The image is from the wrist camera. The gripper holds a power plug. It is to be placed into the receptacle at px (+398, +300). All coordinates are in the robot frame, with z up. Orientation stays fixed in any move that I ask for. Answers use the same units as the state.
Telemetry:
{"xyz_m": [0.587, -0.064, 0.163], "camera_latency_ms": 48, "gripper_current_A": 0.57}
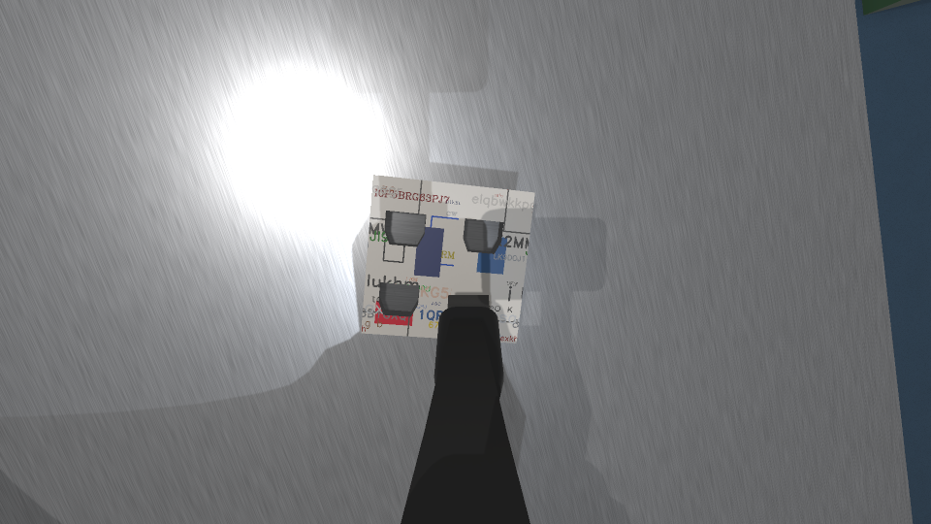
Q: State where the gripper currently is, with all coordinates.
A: [0.587, -0.064, 0.163]
